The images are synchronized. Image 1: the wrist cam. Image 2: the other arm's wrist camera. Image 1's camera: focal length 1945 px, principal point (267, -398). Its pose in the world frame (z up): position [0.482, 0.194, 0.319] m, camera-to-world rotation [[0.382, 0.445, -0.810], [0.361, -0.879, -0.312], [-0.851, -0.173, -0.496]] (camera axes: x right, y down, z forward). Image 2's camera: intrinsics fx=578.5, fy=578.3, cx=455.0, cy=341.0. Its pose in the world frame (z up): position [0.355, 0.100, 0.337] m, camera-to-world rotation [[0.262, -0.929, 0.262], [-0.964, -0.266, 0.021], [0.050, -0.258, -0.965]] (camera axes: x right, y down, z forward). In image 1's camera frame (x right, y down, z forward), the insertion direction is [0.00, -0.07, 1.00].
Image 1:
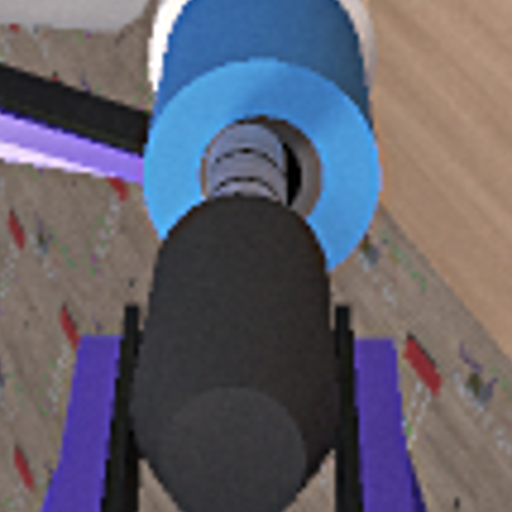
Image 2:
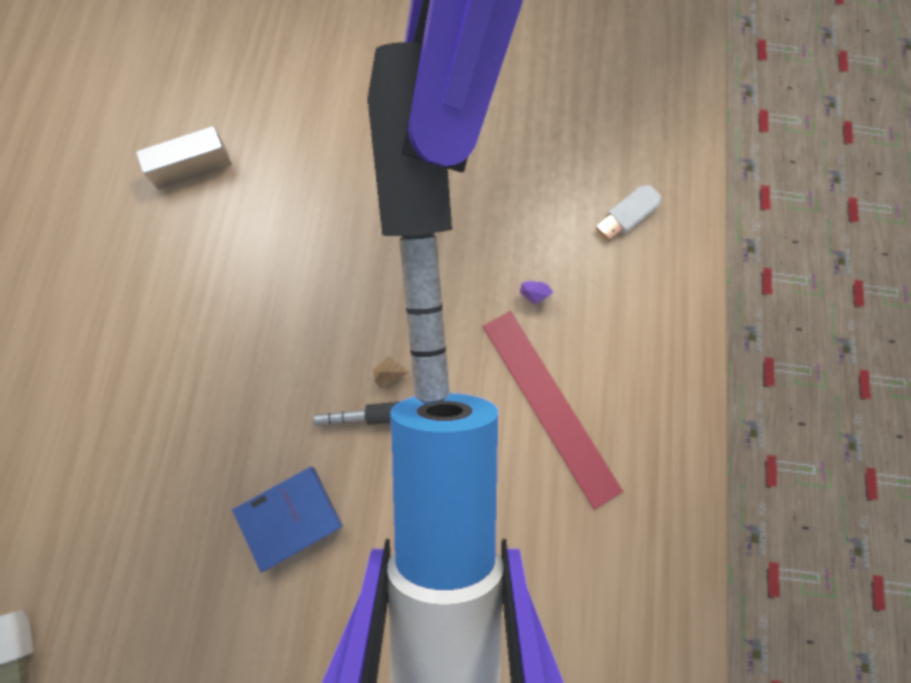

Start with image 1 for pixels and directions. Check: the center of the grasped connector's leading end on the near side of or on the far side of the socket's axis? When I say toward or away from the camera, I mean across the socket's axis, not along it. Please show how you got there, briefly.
Image 1: tip at (246, 158), socket at (261, 176)
Image 2: tip at (432, 399), socket at (444, 410)
Let g be the gap along the axis, d the offset away from image 1's camera, and s the offset to the right in image 1
s ≈ -1.2 mm
In image 1 it looks -1.4 mm out along the axis: 0.35 g + 0.94 d + 0.01 s = -1.4
In image 2 it looks 2.0 mm out along the axis: 0.93 g + 0.09 d + 0.35 s = 2.0
Solving: g = 2.8 mm, d = -2.5 mm
So: Near side
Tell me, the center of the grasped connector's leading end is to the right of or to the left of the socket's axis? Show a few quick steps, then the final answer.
Tip at (246, 158), socket at (261, 176)
Gap along the axis ≈ 2.9 mm
Pushed straight in, it lands at (247, 146)
Its miss has a component of 14.8 px left
Scale that way ≈ 11.91 px/mm
Offset = 14.8 / 11.91 = 1.2 mm
So: Left
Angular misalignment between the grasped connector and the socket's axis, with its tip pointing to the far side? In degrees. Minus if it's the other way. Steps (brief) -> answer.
If it were straight, the grasped connector would be seen about 20° from end-on
It's seen about 15° from end-on
Its back end leans 20 - 15 = 5° to the near side, so its tip points to the far side
So: 5
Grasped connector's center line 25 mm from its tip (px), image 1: (242, 256)
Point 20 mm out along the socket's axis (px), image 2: (444, 304)
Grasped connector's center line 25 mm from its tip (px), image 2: (420, 261)
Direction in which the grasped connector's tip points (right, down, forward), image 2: [0.08, 0.96, 0.27]
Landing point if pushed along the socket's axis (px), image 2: (432, 414)
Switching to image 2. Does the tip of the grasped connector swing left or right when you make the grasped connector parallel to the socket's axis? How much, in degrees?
4° left
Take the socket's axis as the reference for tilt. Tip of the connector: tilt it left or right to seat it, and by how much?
Left by 4°
